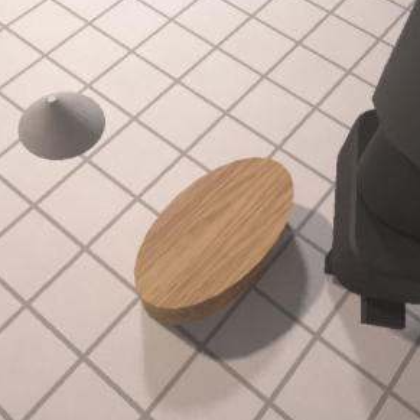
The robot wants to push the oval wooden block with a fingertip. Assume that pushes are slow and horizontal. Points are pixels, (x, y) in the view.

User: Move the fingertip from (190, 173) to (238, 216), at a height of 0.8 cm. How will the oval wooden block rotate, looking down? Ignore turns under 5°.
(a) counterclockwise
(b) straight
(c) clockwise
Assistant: c
